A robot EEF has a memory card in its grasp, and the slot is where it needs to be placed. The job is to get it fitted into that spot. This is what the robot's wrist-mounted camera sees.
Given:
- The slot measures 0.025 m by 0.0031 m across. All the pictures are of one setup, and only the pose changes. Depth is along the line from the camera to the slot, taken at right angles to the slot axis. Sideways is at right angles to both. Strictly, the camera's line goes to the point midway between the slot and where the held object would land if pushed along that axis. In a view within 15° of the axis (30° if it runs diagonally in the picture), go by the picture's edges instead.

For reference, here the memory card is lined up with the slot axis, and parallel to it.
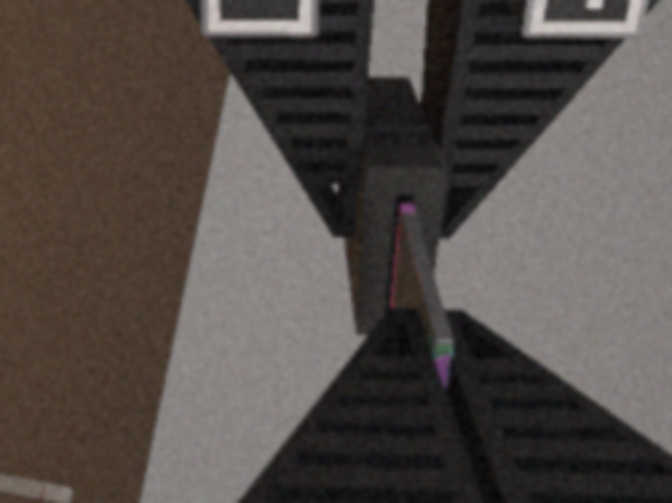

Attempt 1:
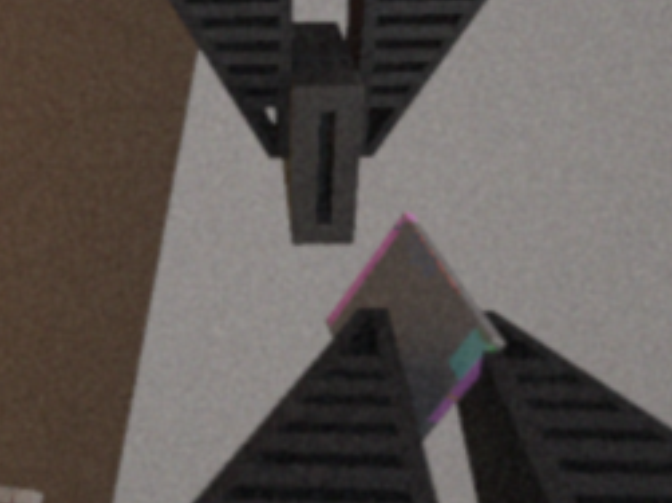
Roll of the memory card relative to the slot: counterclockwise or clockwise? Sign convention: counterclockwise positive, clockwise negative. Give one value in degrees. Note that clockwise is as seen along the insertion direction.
-32
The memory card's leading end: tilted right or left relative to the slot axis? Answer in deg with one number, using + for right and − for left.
-9
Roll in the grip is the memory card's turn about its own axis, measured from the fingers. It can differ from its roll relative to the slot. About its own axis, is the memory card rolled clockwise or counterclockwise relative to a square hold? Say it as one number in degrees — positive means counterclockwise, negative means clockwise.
-31
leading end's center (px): (368, 269)

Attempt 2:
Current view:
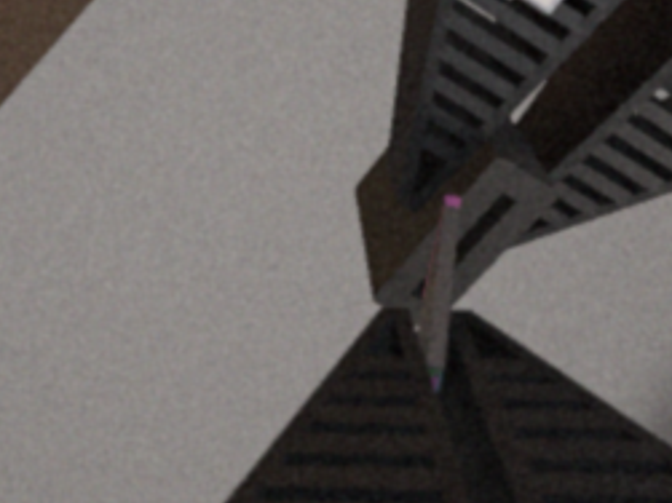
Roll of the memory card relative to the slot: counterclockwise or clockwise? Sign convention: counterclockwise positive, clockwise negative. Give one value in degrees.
29
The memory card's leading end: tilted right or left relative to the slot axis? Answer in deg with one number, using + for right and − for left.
17
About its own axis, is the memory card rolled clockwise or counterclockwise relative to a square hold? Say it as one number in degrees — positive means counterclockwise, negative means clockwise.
-2
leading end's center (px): (440, 250)

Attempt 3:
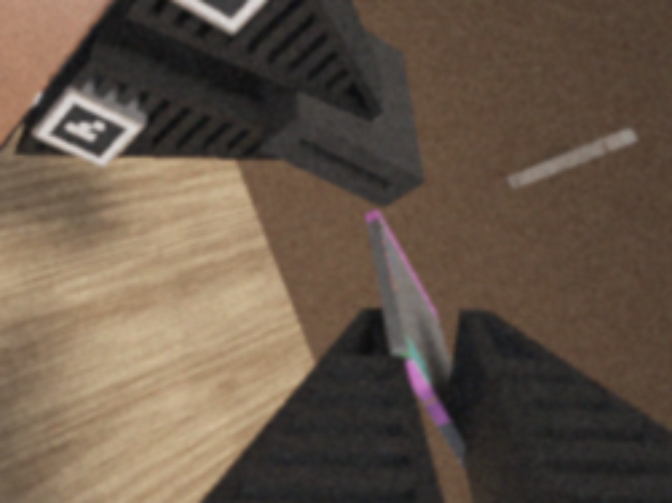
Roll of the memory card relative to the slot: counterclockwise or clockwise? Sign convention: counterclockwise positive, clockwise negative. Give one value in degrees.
-24
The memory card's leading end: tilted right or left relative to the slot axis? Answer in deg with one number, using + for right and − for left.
-3
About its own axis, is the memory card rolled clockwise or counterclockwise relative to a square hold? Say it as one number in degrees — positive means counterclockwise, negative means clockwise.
29
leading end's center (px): (402, 265)
